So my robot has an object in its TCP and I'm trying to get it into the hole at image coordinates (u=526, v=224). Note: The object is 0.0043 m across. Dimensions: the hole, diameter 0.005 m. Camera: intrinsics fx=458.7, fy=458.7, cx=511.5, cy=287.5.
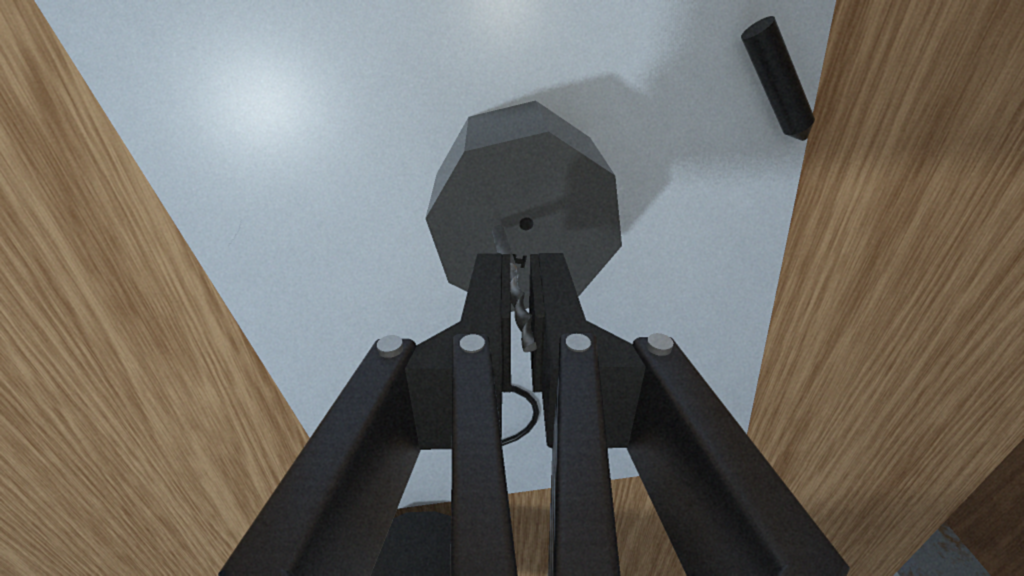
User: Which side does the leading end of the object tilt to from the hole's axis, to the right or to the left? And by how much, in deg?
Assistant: 6° left
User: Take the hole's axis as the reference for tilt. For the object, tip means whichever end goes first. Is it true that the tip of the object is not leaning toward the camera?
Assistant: Yes
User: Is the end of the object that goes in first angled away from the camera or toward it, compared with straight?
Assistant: away
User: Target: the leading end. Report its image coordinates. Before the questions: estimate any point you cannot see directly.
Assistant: [498, 230]
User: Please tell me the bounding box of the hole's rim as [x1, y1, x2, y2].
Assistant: [519, 217, 533, 230]
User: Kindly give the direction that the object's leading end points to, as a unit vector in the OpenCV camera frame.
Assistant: [-0.14, -0.49, 0.86]
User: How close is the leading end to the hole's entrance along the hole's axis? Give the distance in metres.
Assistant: 0.0045 m
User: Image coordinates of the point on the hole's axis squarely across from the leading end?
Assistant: [527, 229]
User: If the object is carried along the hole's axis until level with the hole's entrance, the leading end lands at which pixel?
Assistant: [497, 224]
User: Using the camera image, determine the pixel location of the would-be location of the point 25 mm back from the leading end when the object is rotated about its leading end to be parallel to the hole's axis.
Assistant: [500, 268]
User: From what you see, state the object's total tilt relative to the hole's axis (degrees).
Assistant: 7
